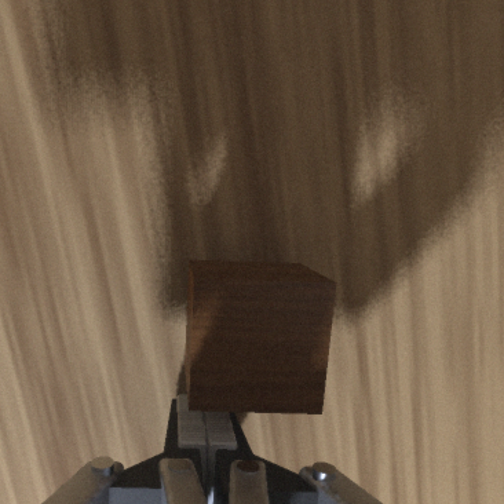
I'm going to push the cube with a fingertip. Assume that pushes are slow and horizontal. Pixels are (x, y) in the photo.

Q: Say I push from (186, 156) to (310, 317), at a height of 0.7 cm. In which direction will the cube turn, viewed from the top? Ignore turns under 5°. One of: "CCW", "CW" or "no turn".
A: CW
